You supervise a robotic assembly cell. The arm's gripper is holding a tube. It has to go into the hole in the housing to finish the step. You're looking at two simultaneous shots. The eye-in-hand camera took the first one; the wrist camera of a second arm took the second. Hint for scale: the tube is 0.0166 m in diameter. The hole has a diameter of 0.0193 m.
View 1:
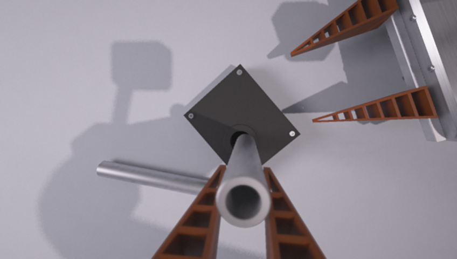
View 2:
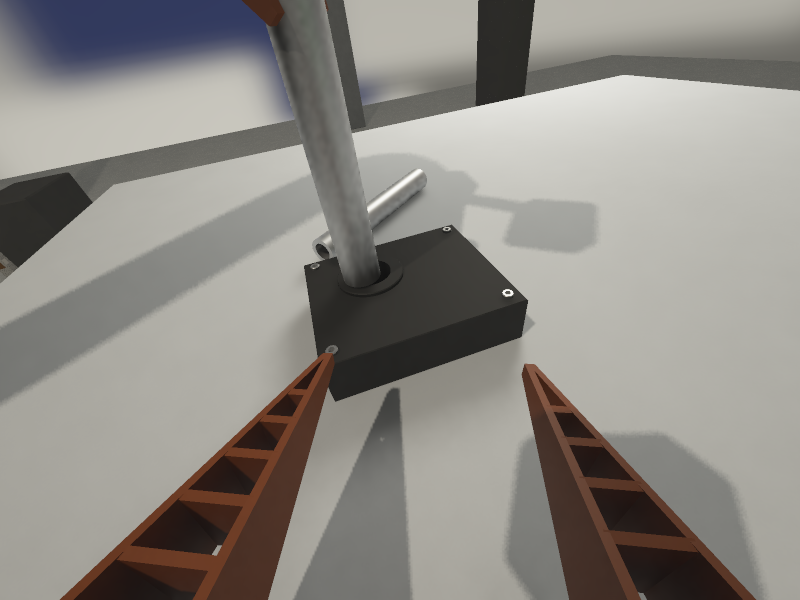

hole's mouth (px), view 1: (240, 141)
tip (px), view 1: (245, 143)
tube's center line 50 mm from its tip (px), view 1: (245, 155)
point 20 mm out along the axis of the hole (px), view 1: (239, 145)
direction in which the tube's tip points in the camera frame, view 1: [0.09, -0.08, 0.99]
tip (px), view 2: (362, 275)
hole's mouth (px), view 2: (369, 272)
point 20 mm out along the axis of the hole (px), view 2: (360, 233)
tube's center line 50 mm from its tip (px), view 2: (332, 159)
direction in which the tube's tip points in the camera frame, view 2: [0.13, 0.75, 0.65]
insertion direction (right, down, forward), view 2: [0.13, 0.75, 0.65]
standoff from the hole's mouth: 1.1 mm
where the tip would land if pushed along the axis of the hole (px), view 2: (362, 277)
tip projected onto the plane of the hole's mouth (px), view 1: (245, 143)

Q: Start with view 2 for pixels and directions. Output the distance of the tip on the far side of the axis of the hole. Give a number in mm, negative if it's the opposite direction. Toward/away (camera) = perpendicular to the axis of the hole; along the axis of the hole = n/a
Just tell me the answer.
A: -2.7

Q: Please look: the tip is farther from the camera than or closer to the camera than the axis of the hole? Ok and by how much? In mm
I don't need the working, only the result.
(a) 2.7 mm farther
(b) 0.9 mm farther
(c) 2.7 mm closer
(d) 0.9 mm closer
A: c

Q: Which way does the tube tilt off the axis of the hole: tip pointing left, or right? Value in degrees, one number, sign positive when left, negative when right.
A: 0.0
